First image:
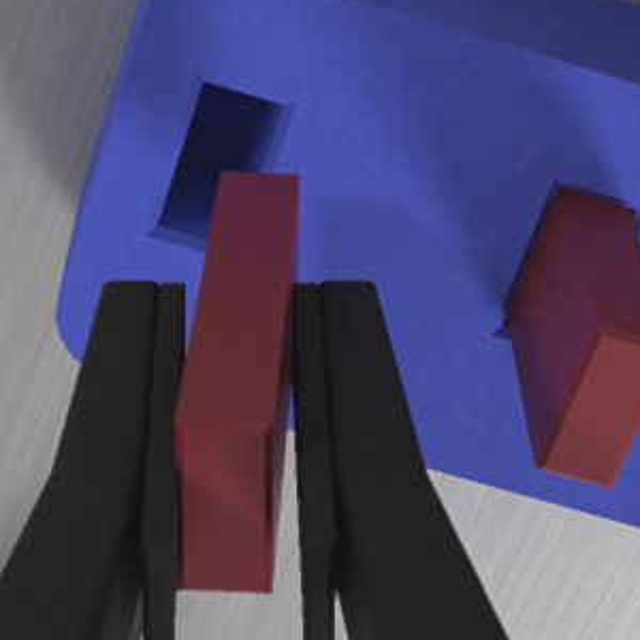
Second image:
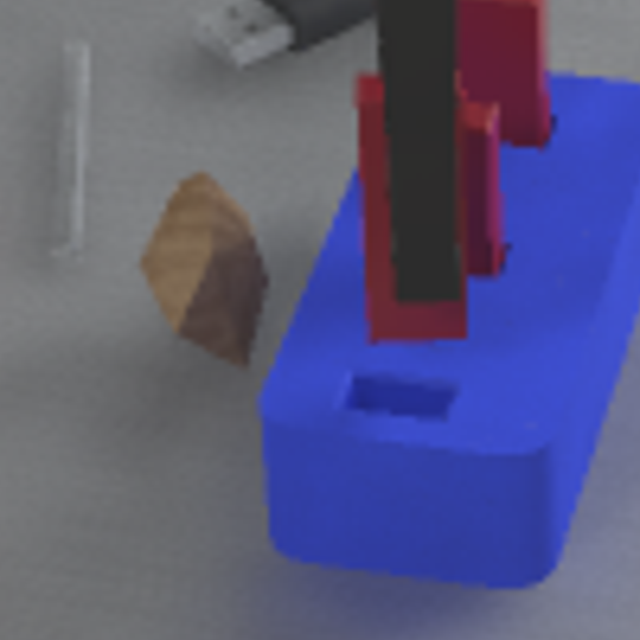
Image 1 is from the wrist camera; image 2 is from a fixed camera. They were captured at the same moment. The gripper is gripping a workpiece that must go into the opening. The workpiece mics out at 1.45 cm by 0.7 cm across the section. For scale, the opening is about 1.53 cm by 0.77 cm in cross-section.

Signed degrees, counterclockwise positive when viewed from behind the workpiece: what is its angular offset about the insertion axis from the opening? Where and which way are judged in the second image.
+17.2
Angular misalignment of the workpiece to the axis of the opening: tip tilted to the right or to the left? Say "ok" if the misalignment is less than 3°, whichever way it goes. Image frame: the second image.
ok
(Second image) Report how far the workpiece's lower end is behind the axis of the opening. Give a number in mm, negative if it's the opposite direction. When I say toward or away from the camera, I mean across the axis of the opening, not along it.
4.1
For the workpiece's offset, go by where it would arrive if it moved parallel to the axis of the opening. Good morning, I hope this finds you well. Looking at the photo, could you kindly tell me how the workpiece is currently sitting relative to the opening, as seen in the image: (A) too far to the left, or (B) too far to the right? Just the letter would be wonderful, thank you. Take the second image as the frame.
B
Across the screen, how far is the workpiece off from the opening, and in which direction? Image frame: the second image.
3.3 mm to the right
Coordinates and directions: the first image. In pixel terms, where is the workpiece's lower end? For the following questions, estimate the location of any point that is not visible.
(260, 244)
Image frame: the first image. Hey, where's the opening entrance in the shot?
(219, 169)
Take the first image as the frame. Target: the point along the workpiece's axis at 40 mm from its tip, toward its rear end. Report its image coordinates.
(227, 482)
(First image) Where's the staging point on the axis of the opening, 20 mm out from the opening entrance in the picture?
(211, 264)
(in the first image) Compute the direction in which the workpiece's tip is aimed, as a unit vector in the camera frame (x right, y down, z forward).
[0.07, -0.44, 0.89]
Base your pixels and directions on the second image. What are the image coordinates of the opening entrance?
(397, 394)
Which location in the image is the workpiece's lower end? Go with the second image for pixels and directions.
(417, 328)
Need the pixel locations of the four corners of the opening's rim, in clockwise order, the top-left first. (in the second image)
(353, 371), (454, 384), (442, 417), (340, 403)
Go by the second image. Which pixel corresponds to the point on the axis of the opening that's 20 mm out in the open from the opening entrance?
(392, 284)
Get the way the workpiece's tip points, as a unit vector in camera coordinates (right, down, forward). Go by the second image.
[-0.02, 0.69, 0.72]
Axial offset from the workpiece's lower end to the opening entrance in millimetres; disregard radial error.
8.7 mm
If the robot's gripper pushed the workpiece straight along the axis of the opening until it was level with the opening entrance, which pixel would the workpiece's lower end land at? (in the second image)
(419, 375)
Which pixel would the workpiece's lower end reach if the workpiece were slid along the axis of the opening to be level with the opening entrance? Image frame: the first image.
(261, 204)
